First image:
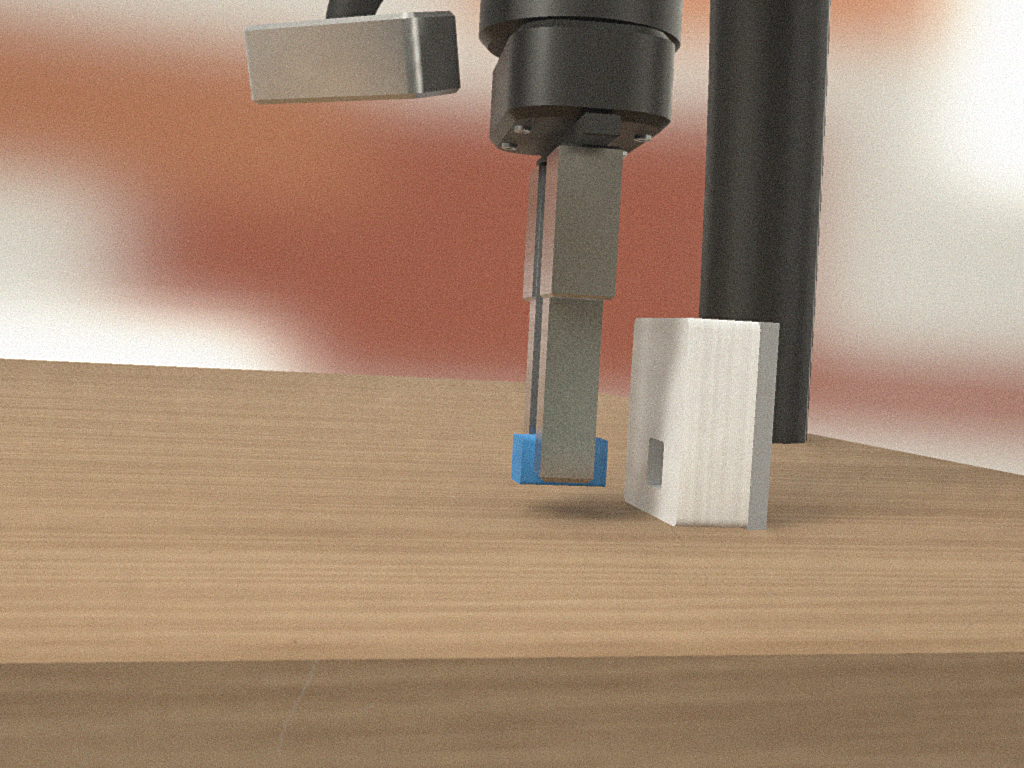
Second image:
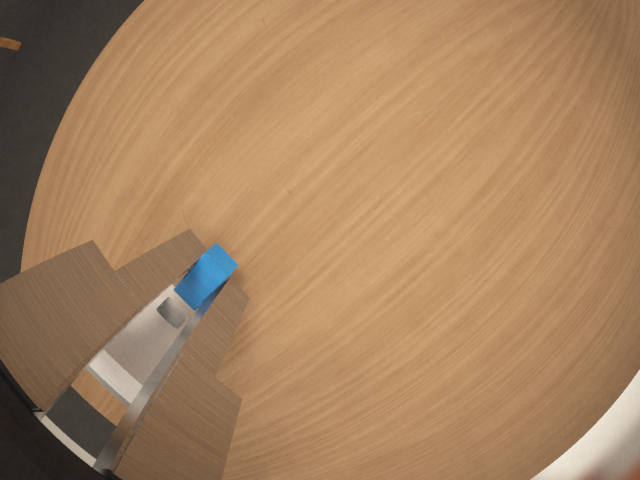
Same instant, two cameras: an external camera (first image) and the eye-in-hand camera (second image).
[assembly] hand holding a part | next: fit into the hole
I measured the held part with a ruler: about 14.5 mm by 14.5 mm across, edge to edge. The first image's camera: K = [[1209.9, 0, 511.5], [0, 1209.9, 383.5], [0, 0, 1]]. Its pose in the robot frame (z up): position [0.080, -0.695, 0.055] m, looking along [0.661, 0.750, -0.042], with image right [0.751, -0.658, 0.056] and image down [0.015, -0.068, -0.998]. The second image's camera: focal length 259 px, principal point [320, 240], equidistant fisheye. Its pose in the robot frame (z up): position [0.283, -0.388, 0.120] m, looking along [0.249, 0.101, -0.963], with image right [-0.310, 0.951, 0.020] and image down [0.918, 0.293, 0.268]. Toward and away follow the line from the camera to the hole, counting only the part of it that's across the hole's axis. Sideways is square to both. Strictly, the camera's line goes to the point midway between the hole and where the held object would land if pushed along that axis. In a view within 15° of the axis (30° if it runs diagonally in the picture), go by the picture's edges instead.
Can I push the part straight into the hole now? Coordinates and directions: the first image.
Yes. It's lined up and straight, so push it straight in.
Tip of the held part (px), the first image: [600, 461]
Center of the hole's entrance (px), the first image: [655, 463]
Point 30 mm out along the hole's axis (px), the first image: [563, 460]
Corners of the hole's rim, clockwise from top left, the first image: [649, 437], [664, 441], [661, 490], [646, 484]
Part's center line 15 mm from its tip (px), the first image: [554, 459]
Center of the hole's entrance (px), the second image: [172, 312]
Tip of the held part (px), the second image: [190, 293]
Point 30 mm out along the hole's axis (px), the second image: [203, 279]
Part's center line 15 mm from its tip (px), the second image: [206, 275]
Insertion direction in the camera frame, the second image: [-0.74, 0.65, 0.17]
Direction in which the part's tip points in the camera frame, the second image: [-0.74, 0.65, 0.17]
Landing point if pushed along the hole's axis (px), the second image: [172, 312]
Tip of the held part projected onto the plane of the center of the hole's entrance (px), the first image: [655, 463]
